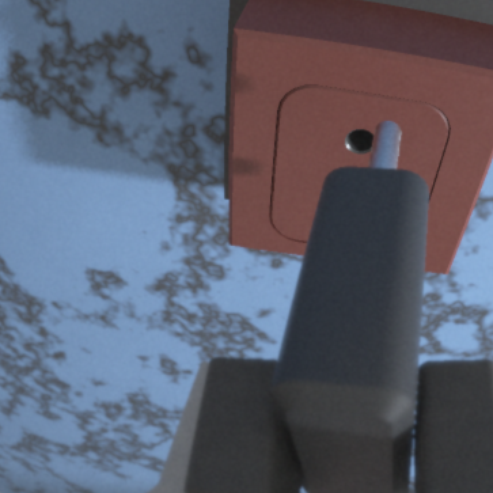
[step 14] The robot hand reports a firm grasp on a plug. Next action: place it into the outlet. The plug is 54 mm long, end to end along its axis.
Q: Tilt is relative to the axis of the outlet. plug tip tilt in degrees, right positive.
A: 5

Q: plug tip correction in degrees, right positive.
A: -5

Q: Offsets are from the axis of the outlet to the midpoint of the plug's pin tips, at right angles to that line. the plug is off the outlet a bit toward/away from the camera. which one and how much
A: toward, 11.0 mm

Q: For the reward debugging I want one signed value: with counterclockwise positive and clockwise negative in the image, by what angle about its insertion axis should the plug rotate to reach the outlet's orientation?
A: -11°

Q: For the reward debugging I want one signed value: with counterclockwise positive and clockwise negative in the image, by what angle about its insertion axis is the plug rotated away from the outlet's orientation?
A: 11°

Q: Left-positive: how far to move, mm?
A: 6.6 mm
